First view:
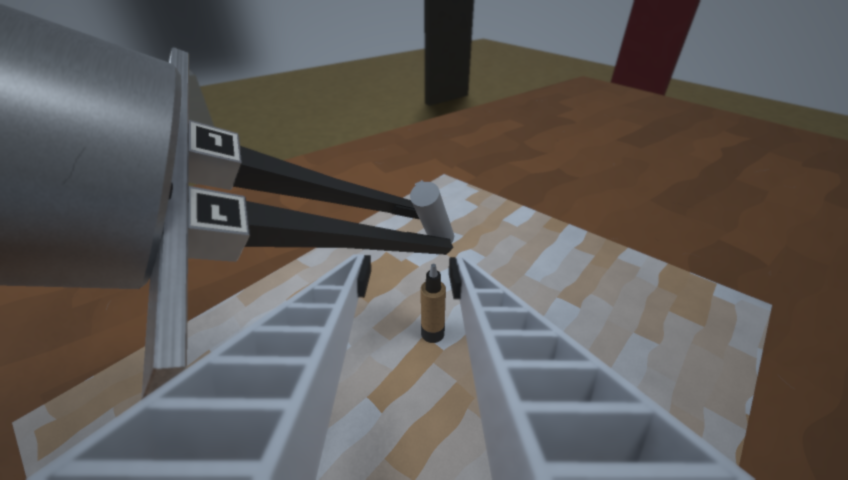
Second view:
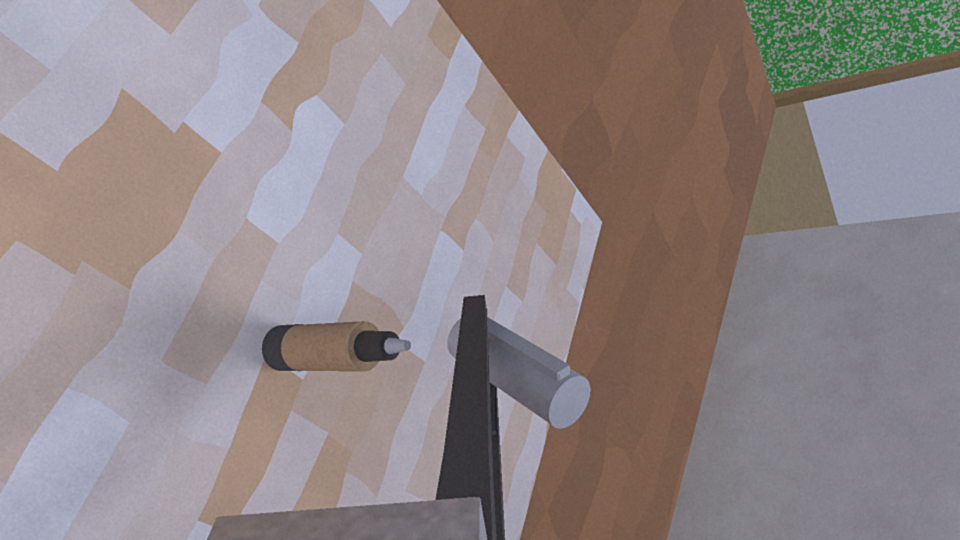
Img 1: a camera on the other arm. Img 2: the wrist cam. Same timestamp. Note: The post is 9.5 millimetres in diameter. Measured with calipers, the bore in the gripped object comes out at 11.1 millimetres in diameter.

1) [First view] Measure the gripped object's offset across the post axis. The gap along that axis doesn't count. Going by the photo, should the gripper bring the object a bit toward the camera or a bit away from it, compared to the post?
A bit toward the camera, 1.5 mm.
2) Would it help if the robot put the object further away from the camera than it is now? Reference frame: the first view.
No
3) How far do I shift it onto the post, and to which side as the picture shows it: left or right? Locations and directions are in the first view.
4.4 mm to the left
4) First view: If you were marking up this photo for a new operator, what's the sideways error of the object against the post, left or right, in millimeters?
Right, 4.4 mm
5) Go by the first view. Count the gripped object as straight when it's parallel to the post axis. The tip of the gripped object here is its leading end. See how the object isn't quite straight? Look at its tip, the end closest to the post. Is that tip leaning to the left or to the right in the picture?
Right
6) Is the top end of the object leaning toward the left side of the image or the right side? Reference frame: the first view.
Left side
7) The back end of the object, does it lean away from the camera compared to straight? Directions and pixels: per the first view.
No
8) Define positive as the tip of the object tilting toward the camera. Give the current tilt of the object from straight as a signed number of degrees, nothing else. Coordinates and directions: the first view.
-22
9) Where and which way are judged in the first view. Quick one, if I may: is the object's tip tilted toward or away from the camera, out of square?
Away
